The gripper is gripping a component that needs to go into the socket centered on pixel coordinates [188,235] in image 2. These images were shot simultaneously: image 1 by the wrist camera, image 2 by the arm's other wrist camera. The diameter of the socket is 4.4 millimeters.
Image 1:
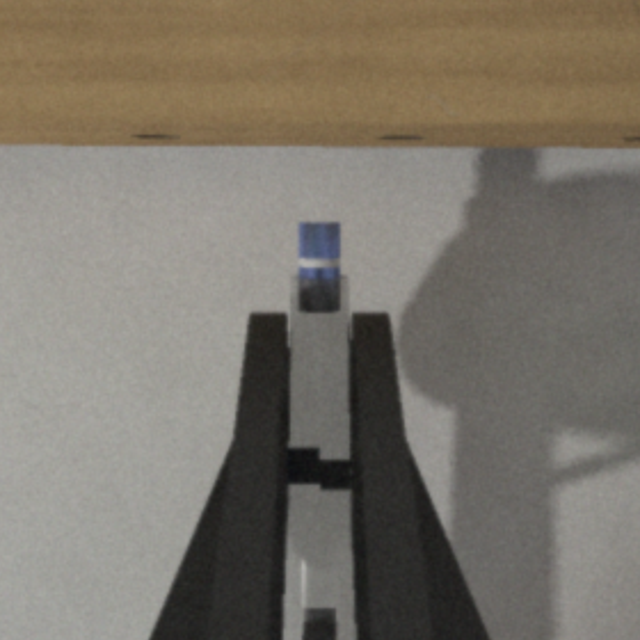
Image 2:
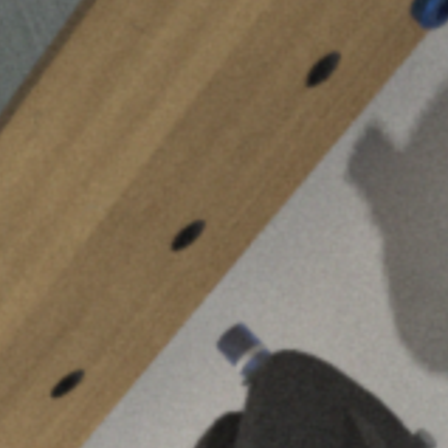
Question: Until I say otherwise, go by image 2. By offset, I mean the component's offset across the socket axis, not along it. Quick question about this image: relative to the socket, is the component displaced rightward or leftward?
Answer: It's displaced leftward.
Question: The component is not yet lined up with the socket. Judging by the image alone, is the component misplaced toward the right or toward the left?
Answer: Toward the left
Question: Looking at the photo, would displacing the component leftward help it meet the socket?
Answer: No
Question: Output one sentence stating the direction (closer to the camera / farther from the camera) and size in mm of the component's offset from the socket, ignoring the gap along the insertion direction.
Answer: The component is 10 mm farther from the camera.
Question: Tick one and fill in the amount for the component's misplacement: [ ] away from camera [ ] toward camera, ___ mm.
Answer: Away from camera, 10 mm
